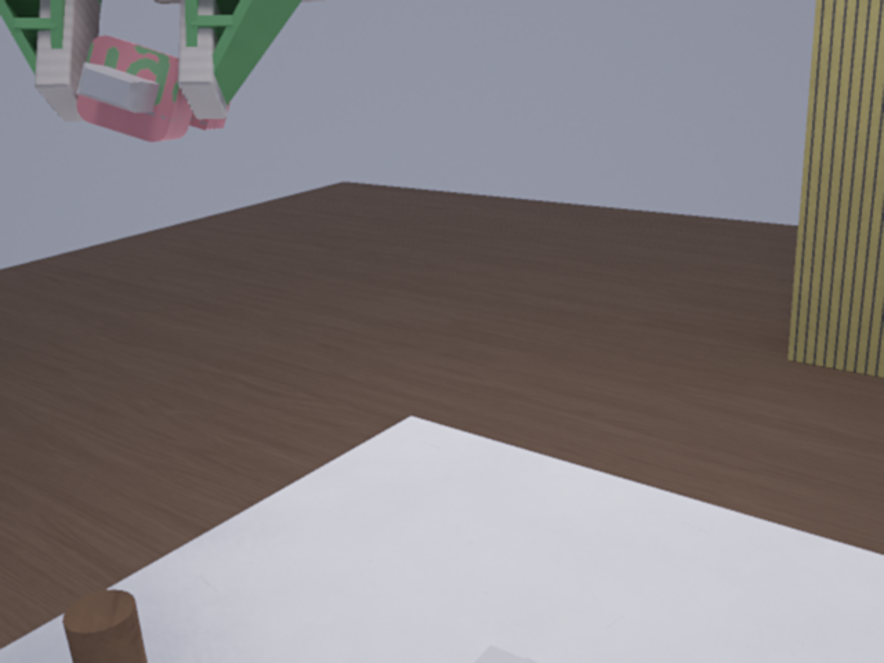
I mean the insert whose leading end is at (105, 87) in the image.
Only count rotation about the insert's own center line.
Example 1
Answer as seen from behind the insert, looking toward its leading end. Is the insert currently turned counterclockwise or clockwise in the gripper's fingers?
Counterclockwise

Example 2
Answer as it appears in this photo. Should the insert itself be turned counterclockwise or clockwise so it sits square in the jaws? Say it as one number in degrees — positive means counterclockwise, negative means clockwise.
+19

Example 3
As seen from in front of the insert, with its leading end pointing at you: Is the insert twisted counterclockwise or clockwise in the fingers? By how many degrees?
19° clockwise

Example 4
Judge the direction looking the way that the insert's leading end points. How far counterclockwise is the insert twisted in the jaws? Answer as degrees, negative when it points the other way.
+19
